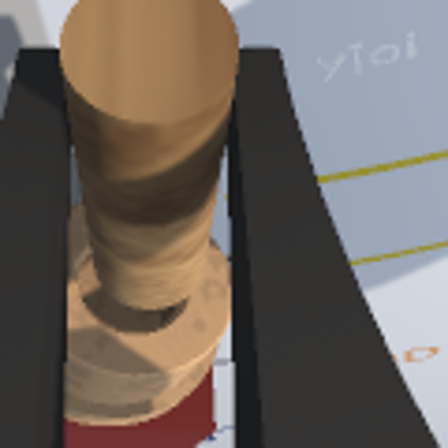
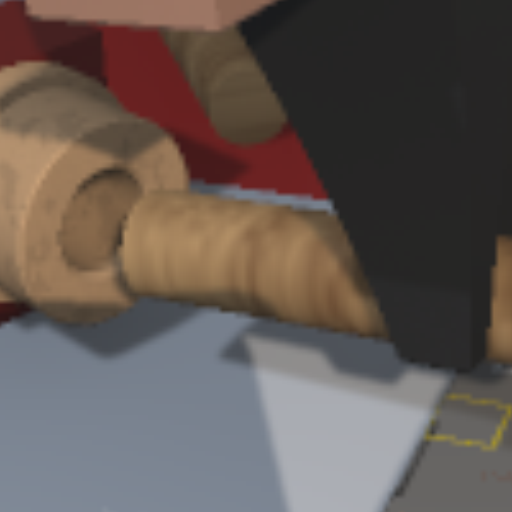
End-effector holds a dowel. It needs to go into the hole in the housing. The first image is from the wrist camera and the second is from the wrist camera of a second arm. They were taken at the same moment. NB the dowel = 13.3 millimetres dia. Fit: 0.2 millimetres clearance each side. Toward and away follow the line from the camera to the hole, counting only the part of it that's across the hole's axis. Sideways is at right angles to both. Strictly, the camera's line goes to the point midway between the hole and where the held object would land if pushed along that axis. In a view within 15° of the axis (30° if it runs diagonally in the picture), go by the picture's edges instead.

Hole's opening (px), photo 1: [131, 282]
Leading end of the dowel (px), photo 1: [149, 259]
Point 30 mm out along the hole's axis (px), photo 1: [193, 180]
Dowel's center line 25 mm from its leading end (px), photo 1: [149, 190]
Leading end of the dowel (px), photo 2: [155, 242]
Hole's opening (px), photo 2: [108, 222]
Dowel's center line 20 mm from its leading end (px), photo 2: [290, 264]
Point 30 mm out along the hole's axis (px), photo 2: [269, 306]
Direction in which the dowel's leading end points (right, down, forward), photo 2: [-0.80, -0.01, 0.61]
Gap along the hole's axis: 10 mm
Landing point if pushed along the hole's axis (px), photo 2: [107, 217]
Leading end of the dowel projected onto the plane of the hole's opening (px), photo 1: [131, 287]

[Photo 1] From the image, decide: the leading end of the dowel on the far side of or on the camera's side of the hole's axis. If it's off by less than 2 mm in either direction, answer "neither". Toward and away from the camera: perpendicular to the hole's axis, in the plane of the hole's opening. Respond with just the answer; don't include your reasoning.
neither

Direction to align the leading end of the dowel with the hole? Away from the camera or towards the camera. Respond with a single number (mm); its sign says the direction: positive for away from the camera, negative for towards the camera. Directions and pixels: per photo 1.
1

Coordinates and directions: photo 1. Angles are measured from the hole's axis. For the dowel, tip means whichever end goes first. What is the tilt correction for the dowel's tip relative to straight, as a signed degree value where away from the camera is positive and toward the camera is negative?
-12°

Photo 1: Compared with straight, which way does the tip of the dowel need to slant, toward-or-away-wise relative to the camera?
Toward the camera
